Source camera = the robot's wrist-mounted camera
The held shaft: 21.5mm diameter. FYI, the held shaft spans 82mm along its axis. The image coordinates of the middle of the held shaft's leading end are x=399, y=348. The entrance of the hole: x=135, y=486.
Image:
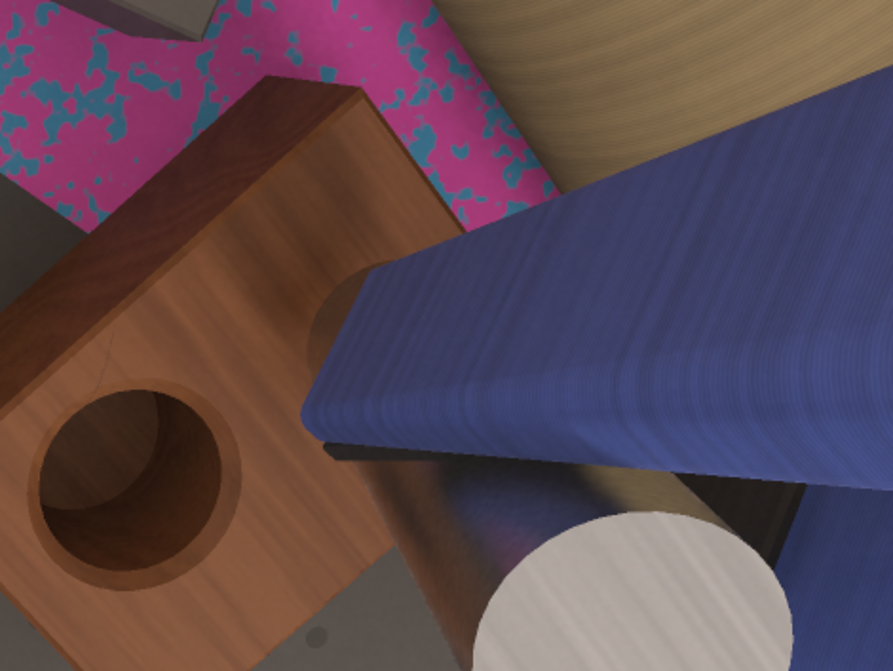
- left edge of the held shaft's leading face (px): x=307, y=345
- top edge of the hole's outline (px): x=139, y=393
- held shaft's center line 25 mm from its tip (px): x=447, y=411
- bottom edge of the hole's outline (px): x=132, y=576
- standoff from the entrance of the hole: 9 mm
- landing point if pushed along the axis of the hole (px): x=366, y=332
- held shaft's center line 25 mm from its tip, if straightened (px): x=508, y=398

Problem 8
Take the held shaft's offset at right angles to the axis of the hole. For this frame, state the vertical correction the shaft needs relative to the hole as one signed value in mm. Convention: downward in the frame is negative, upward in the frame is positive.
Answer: -18 mm

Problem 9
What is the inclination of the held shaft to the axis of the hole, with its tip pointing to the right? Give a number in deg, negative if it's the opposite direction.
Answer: 14.4

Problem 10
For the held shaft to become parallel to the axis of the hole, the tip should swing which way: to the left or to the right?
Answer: left

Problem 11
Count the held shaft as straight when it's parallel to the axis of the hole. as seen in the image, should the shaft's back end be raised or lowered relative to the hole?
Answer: it should be raised.

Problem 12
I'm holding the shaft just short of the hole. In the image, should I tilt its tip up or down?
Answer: Down
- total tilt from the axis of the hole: 14.7 degrees
